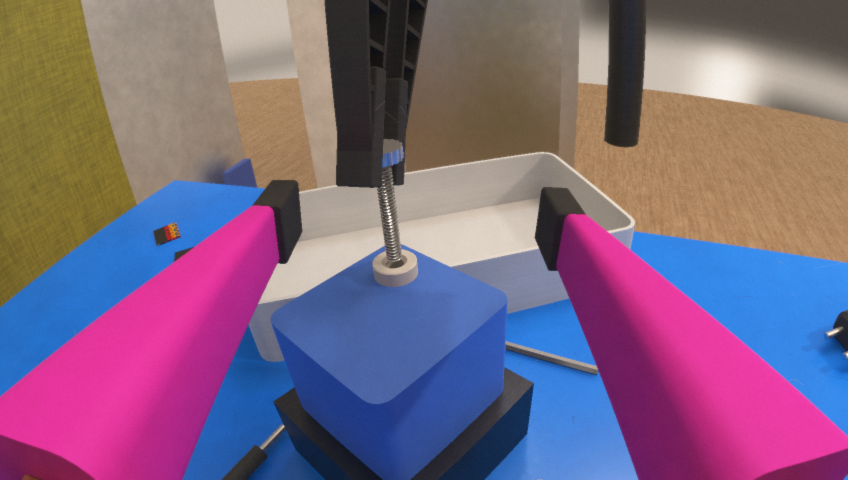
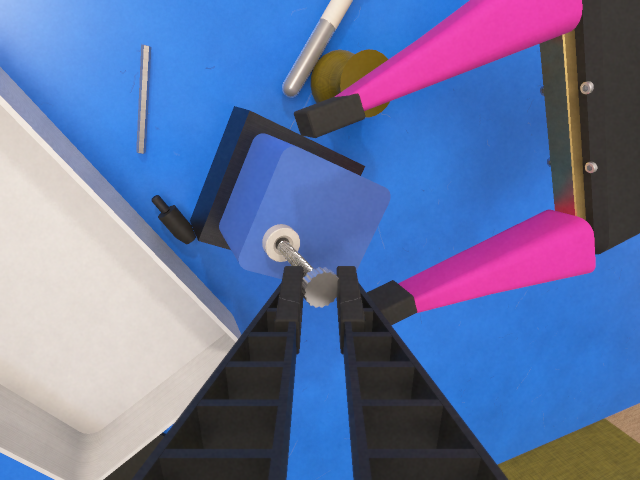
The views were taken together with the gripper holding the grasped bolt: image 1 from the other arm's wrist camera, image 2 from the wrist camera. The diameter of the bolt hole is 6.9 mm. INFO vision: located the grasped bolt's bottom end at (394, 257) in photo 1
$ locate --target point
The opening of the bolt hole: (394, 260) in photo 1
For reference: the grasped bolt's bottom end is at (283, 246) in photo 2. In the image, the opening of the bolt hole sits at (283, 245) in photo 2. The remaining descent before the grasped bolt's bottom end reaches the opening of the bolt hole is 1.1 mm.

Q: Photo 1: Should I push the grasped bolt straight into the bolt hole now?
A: Yes. It's lined up and straight, so guide it straight in.
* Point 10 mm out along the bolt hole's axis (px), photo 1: (391, 237)
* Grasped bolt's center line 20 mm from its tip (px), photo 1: (388, 210)
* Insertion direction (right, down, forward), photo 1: [0.07, 0.85, 0.53]
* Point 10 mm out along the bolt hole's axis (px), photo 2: (291, 253)
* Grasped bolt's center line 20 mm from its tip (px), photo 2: (299, 263)
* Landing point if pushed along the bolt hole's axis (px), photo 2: (282, 245)
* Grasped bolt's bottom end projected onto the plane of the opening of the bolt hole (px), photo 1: (394, 260)
